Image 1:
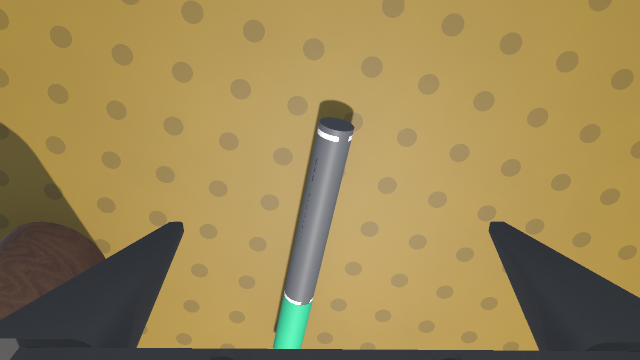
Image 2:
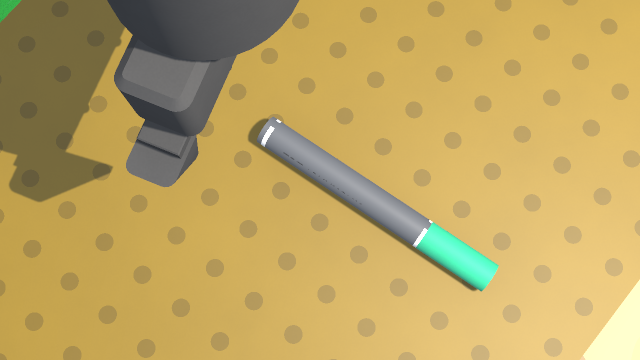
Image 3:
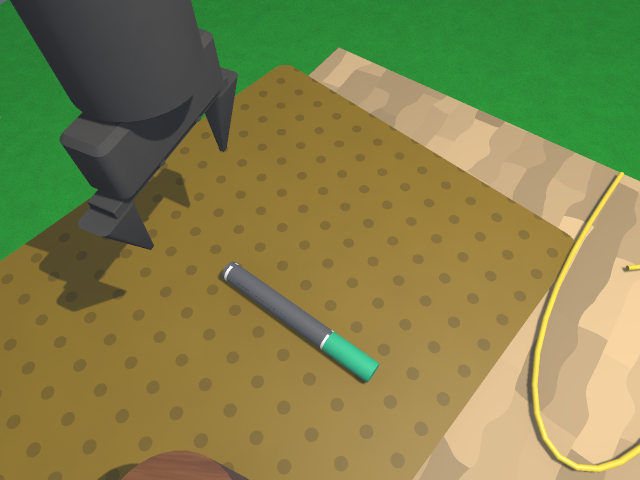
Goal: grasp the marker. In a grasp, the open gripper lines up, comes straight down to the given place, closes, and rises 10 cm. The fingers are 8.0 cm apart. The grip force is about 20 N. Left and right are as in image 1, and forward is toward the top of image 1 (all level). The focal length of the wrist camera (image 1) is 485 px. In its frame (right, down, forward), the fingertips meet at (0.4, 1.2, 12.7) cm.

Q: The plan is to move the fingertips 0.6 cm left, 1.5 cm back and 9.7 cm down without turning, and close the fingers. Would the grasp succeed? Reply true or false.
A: true

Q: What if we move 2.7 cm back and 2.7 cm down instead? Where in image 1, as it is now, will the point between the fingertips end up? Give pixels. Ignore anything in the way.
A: (333, 251)

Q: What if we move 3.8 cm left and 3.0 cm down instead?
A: (214, 174)
